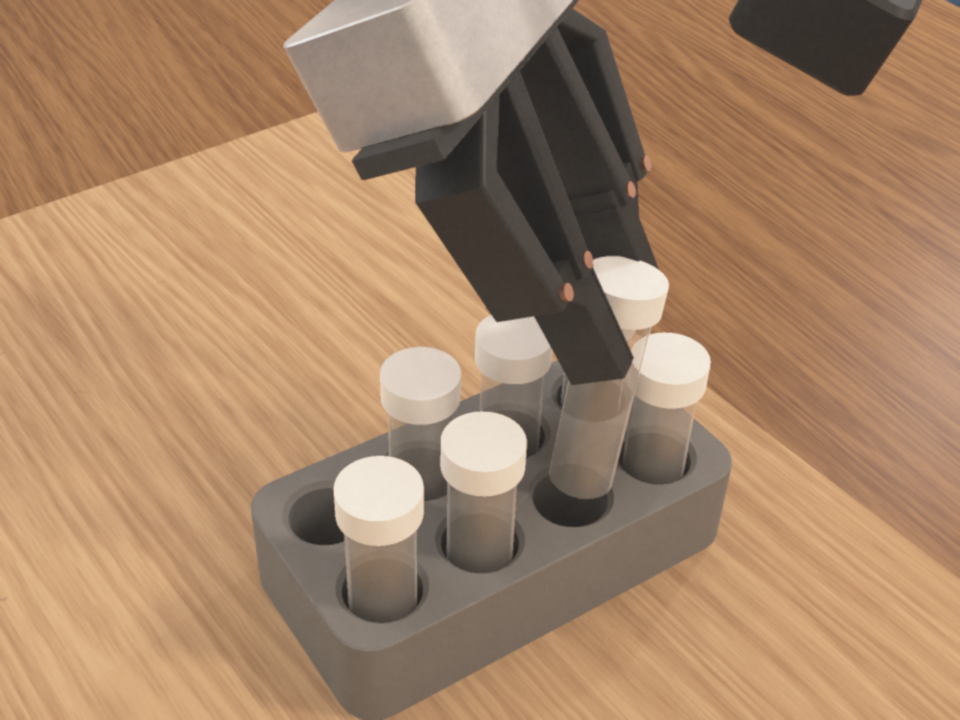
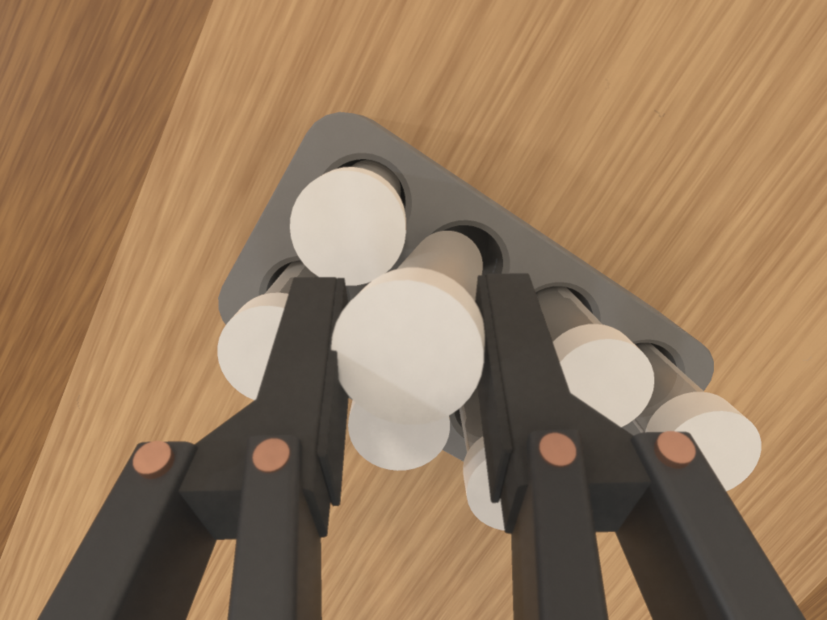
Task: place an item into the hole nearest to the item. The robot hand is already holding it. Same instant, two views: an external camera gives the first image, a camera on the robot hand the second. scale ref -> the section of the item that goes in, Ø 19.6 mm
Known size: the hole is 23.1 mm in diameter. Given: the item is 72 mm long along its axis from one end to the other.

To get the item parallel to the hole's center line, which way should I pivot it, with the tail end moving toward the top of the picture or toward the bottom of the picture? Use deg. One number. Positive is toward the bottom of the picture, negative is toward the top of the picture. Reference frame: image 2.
3.0

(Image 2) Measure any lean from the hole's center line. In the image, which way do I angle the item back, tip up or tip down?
Tip up

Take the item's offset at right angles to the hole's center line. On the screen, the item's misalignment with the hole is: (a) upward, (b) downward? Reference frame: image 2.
(a) upward

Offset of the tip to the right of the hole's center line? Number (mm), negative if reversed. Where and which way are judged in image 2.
-4.7

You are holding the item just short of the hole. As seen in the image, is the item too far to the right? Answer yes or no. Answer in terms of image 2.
No

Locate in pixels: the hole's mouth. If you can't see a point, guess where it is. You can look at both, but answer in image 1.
(570, 495)

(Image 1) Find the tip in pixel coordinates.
(579, 480)

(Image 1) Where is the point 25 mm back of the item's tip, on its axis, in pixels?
(595, 414)

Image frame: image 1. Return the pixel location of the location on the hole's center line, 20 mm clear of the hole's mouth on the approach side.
(575, 448)

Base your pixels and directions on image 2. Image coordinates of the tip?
(447, 265)

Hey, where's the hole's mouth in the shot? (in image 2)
(463, 266)

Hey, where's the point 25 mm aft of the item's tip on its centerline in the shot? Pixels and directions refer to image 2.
(438, 285)

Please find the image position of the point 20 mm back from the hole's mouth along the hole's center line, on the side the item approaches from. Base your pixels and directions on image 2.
(471, 286)

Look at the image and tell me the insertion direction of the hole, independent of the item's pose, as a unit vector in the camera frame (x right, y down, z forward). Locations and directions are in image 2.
[-0.01, -0.32, 0.95]

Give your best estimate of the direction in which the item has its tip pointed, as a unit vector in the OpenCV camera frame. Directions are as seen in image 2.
[0.15, -0.27, 0.95]

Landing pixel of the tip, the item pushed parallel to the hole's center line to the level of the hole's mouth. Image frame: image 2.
(446, 263)

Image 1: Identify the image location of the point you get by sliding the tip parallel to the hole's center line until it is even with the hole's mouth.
(579, 485)

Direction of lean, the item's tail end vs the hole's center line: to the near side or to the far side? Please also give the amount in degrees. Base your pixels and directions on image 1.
7.8° to the far side

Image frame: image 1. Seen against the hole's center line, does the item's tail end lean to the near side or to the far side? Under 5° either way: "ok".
Far side
